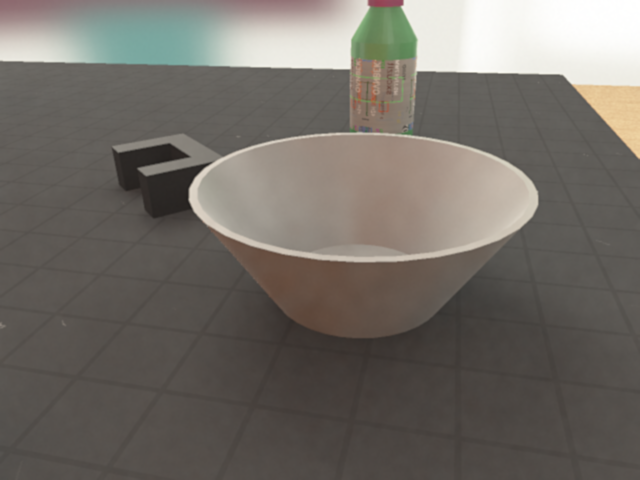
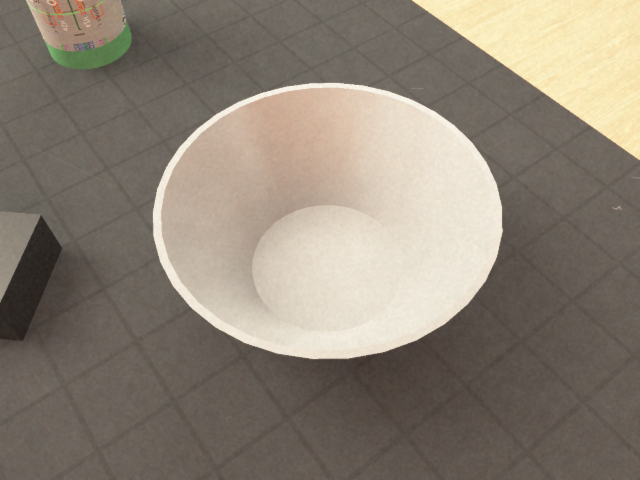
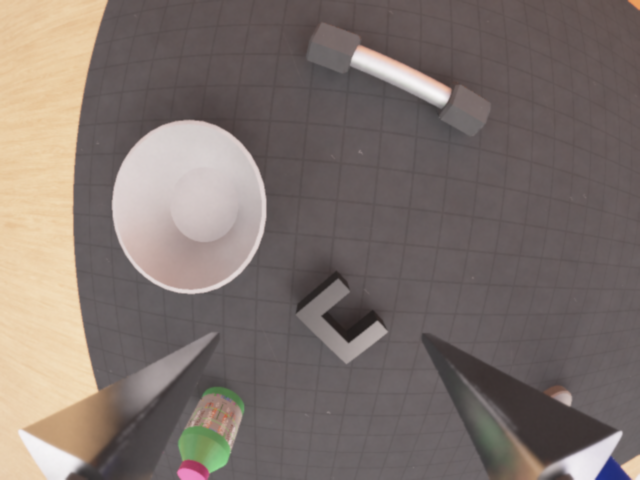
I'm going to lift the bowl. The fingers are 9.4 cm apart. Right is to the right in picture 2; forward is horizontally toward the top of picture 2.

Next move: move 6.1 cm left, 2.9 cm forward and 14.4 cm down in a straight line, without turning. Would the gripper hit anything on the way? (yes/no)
no
